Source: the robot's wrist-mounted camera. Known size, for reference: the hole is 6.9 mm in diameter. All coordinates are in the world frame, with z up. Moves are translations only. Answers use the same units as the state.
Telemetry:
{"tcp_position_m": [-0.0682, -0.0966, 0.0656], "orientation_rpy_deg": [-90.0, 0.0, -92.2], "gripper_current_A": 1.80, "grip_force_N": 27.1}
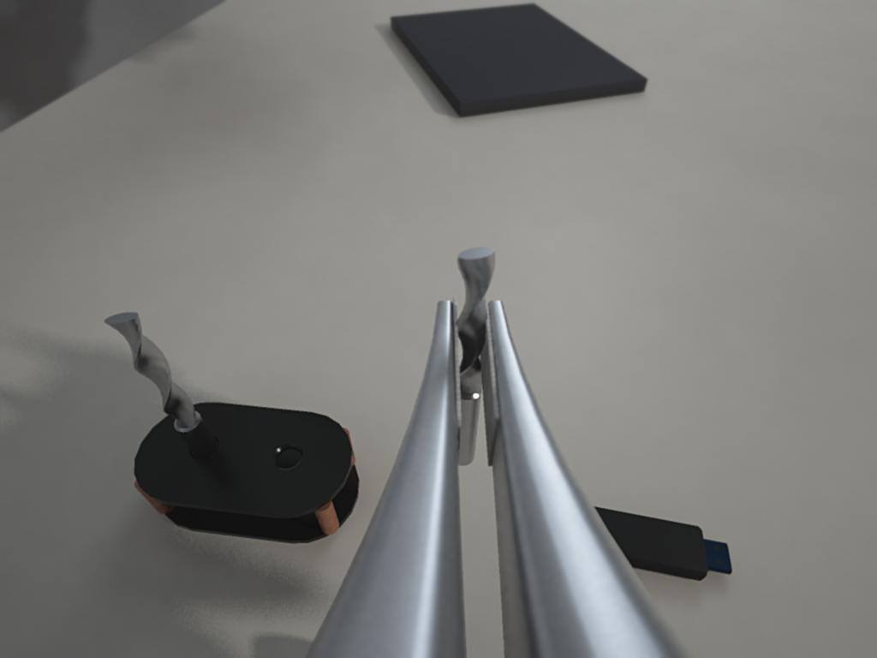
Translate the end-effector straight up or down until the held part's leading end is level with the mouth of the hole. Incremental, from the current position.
[0.0000, 0.0000, -0.0034]
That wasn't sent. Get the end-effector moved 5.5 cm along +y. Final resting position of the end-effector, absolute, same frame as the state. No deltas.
[-0.0682, -0.0416, 0.0656]
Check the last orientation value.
[-90.0, 0.0, -92.2]
